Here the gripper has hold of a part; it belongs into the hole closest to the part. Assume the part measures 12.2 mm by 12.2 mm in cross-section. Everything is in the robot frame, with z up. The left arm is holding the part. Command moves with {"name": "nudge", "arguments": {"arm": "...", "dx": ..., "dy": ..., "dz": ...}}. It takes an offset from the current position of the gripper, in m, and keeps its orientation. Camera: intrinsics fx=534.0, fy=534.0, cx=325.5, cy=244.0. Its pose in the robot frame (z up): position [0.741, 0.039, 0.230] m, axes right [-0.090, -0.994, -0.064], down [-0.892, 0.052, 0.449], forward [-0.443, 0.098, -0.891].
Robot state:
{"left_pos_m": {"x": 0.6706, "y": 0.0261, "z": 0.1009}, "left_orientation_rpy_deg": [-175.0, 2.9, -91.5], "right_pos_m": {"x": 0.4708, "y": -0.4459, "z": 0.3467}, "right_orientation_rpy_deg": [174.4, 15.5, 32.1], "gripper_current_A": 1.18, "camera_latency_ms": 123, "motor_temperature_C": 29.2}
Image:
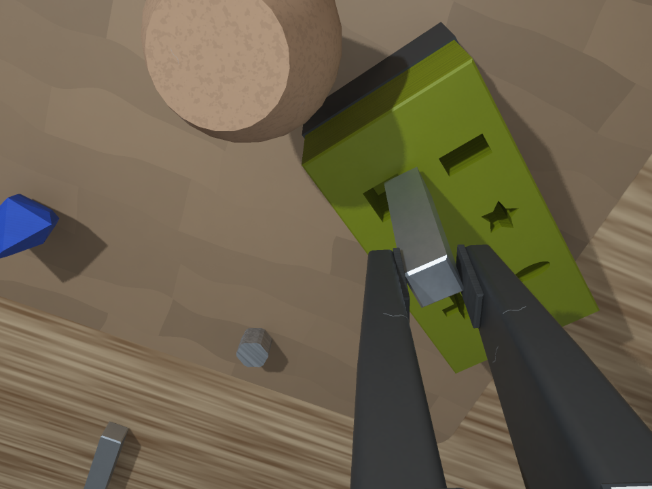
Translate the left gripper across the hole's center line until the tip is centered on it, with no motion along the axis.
{"name": "nudge", "arguments": {"arm": "left", "dx": -0.0044, "dy": 0.0060, "dz": -0.0001}}
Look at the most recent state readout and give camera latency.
123 ms
